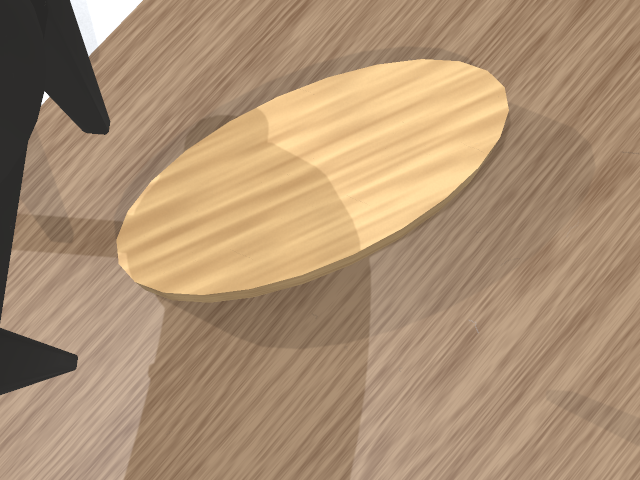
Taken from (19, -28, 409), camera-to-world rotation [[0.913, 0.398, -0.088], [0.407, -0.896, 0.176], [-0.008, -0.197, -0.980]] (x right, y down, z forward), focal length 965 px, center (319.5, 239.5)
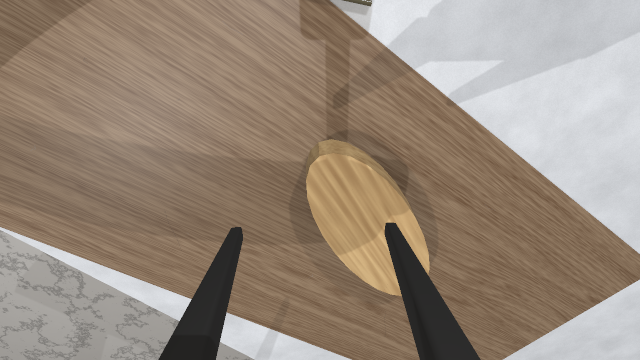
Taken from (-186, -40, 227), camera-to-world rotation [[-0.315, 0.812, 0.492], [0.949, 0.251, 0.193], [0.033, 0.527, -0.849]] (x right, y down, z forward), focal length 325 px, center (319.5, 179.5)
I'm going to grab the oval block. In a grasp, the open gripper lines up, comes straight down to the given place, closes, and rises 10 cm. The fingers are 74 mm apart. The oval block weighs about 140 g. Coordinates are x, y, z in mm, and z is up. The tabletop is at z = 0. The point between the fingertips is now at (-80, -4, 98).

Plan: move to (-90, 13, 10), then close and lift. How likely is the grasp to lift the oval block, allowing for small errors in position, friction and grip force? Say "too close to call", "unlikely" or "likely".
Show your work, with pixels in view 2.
Open fingertips: (287, 150) and (386, 147)
Their height above the table: 10 mm
Way in: clear.
The fingers overlap it by 13 mm from their tips.
They meet a corner or a slope.
That's too steep for friction to hold.
Answer: unlikely

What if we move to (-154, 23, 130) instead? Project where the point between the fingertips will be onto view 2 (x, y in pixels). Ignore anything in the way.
(455, 150)

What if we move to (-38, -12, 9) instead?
(286, 194)

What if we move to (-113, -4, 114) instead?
(337, 200)

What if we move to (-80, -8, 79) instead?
(307, 207)

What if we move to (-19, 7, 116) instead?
(300, 334)

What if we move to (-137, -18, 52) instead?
(319, 93)

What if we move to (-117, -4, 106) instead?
(339, 180)
